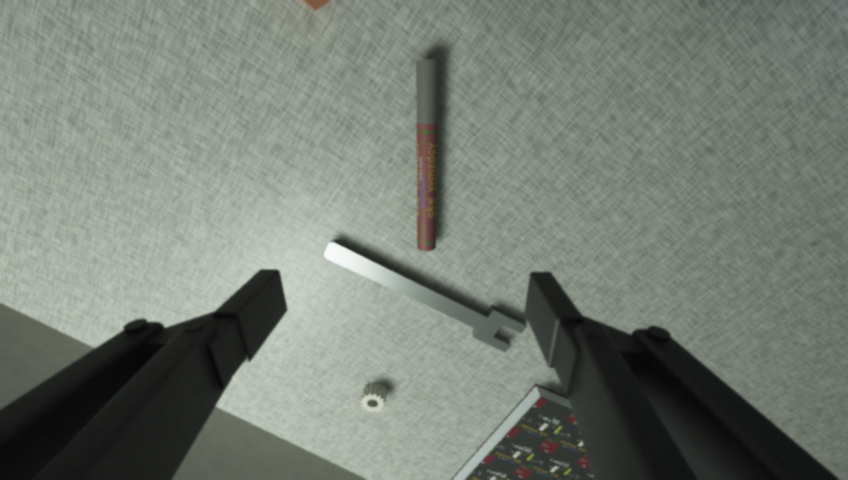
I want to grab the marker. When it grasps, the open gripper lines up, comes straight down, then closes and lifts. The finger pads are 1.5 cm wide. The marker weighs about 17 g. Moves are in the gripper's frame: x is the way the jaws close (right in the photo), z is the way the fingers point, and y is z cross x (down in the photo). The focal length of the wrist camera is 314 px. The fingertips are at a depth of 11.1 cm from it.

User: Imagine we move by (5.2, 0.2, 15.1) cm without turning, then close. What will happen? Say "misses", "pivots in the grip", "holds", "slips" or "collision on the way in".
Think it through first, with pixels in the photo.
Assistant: Open fingertips: (431, 193) and (540, 193)
Their height above the table: 0.8 cm
Way in: a finger hits the marker at (426, 205).
Answer: collision on the way in
